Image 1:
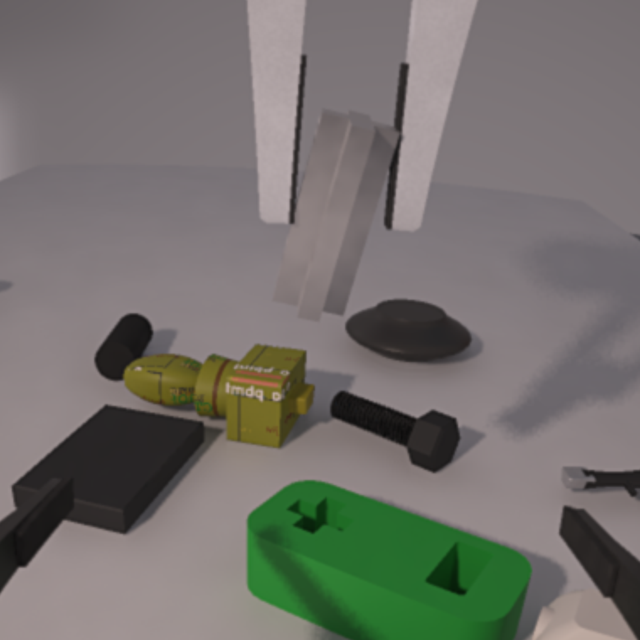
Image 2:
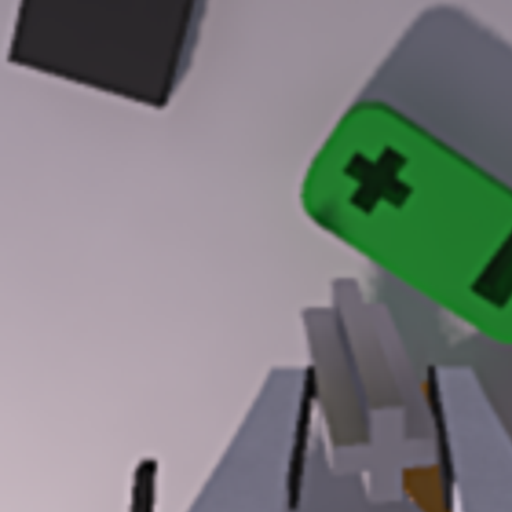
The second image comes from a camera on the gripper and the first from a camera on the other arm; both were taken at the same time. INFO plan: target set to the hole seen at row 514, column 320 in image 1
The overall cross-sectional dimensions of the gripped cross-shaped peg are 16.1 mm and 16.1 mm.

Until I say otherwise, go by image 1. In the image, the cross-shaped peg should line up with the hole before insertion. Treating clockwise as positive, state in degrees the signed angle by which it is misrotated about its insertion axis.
-34°

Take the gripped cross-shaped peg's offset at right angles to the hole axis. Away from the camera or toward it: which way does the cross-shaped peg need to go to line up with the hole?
away

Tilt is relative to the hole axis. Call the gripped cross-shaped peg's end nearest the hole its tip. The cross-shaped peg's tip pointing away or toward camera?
away

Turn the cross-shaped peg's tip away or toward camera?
toward

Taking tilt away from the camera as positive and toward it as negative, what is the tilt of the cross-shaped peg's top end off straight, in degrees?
-7°

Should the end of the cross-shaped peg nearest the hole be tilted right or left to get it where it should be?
right

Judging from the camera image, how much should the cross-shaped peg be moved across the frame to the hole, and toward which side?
6.3 mm toward the right

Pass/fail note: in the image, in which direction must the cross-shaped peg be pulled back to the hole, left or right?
Right
